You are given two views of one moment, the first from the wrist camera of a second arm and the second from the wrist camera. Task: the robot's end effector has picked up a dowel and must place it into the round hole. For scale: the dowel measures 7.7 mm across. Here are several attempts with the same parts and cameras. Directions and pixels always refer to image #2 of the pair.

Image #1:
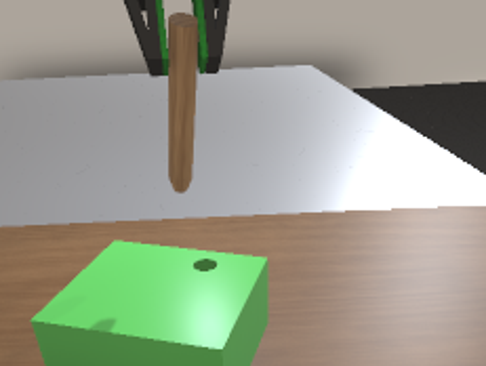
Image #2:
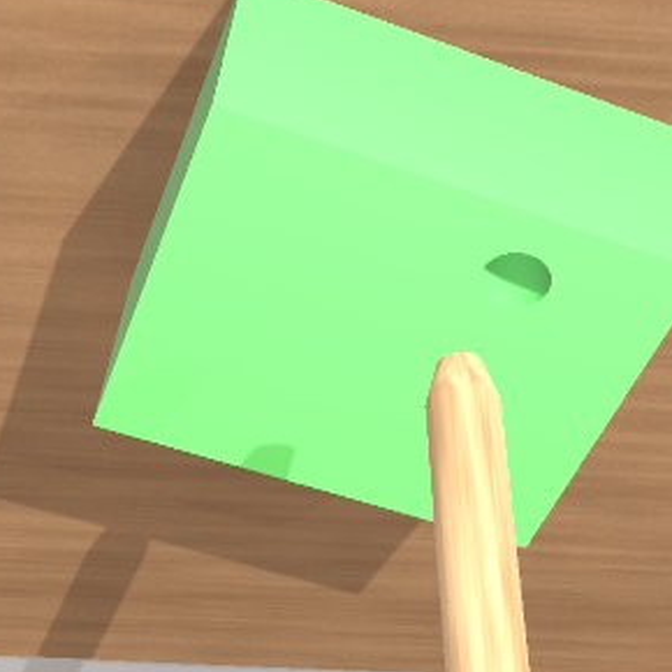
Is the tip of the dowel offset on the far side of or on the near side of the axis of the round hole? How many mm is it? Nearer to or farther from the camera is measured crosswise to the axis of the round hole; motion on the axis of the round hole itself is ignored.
near side, 10 mm
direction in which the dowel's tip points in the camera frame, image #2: [-0.10, -0.86, 0.50]

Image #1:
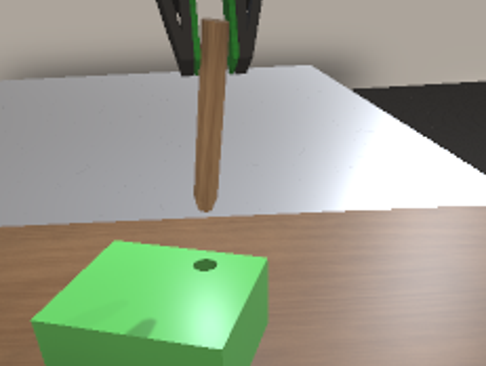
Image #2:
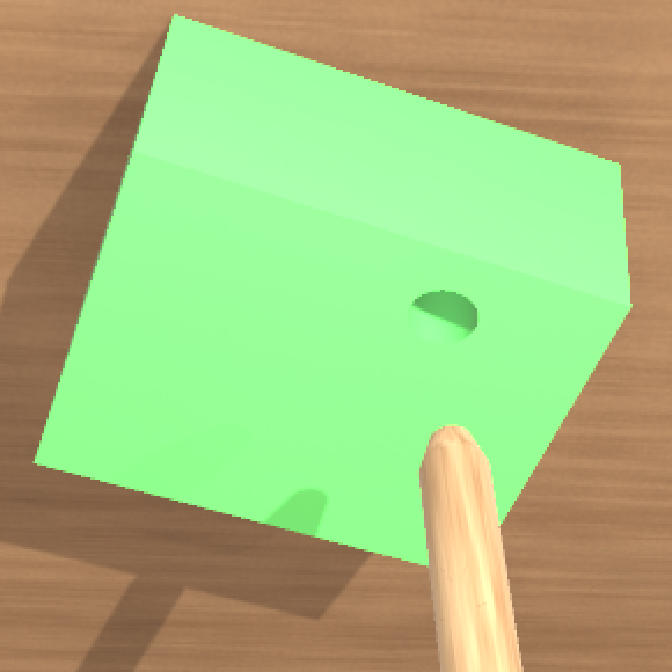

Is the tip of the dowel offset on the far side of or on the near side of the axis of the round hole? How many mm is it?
0 mm
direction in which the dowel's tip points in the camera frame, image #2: [-0.13, -0.64, 0.75]

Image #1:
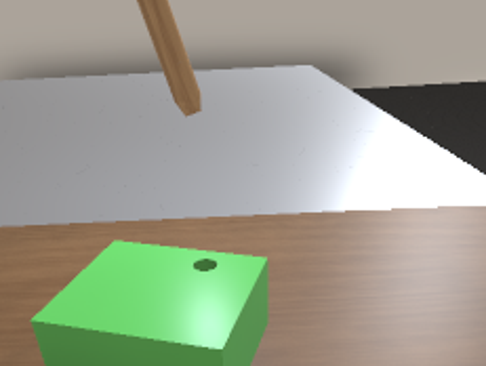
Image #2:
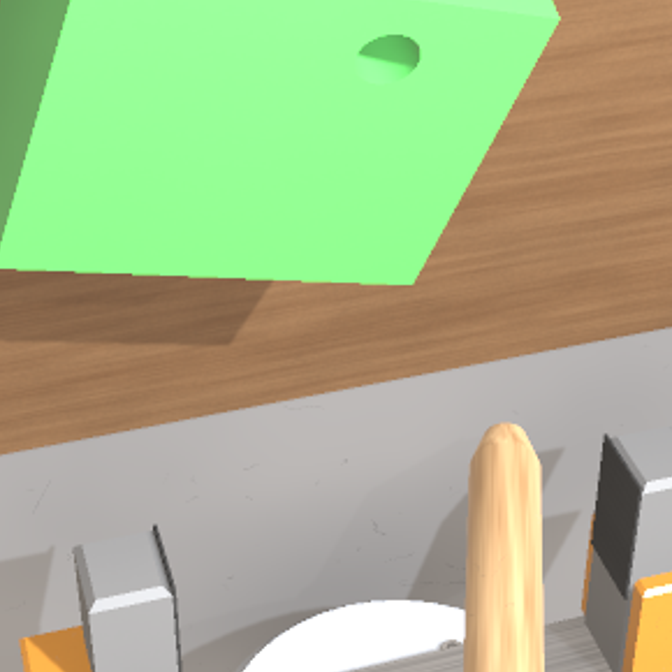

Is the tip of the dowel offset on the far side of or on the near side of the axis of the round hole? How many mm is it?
far side, 7 mm
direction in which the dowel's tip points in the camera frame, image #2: [-0.01, -0.65, 0.76]

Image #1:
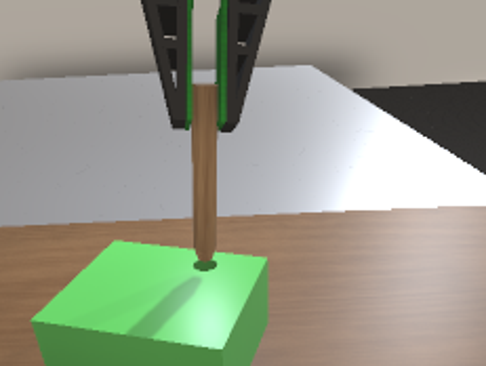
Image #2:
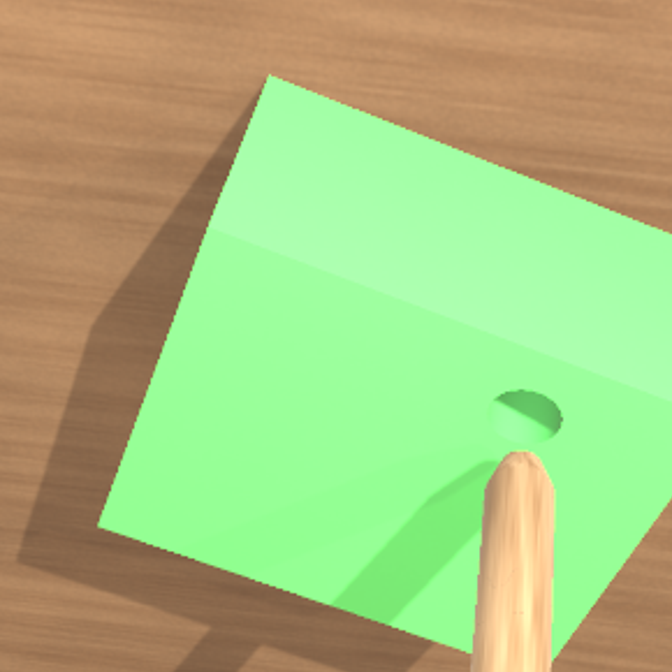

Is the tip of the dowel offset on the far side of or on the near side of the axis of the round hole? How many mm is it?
far side, 3 mm
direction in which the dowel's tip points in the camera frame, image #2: [0.03, -0.57, 0.82]
